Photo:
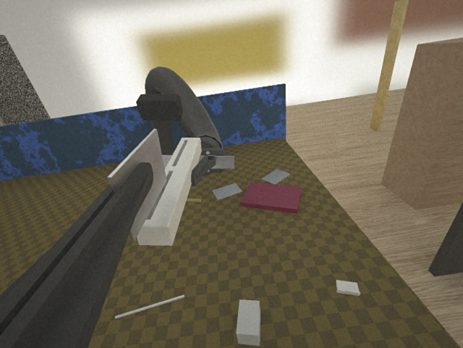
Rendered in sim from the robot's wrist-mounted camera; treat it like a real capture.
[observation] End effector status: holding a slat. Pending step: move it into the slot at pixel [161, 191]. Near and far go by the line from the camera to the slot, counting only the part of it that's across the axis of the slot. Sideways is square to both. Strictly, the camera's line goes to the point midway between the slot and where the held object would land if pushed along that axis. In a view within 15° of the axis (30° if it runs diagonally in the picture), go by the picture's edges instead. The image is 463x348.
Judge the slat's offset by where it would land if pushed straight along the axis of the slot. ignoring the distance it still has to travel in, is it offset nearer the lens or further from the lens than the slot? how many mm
nearer the lens, 27.5 mm
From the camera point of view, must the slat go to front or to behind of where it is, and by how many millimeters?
To behind, 27.5 mm
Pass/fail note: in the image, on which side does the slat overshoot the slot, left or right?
Left
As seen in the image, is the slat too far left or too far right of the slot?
Too far left
